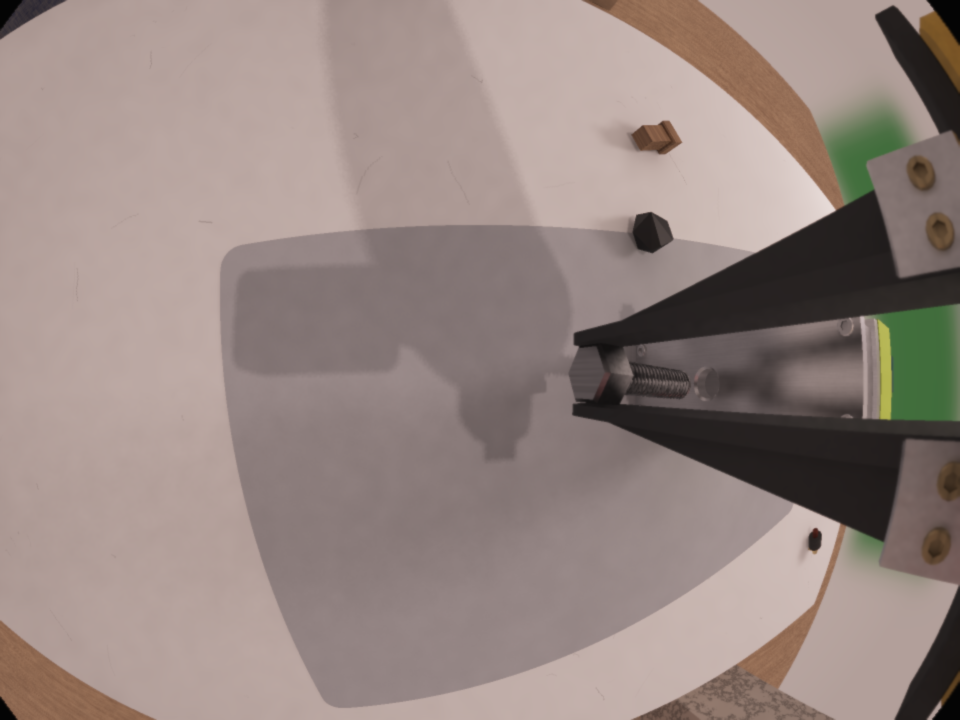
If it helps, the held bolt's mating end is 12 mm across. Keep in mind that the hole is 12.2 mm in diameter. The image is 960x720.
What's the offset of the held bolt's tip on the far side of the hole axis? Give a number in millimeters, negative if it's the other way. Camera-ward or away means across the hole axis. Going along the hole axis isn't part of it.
4.4
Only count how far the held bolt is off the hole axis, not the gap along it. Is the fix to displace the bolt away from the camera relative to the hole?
No
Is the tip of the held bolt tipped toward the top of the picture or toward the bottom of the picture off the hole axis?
down
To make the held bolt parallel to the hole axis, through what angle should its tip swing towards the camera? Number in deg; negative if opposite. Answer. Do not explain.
5
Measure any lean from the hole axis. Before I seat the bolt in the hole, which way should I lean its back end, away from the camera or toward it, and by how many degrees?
Away from the camera, by 5 degrees.
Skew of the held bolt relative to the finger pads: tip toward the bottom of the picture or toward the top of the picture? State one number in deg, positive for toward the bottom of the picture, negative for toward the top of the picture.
4
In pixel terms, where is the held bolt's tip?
(680, 385)
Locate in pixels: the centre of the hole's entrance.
(706, 383)
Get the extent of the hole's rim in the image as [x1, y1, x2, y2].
[695, 368, 717, 398]
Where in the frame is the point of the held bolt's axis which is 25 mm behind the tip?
(639, 379)
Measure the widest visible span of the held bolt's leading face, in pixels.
29
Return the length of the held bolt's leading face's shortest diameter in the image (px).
22
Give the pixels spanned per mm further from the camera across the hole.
1.8
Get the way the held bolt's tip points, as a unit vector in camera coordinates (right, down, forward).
[0.93, 0.11, 0.35]
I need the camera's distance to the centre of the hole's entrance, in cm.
15.9 cm
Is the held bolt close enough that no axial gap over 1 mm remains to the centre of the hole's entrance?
no
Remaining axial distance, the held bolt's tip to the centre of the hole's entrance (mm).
12.3 mm
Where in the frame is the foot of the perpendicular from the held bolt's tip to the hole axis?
(688, 383)
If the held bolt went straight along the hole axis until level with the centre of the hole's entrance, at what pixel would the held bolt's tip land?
(698, 385)
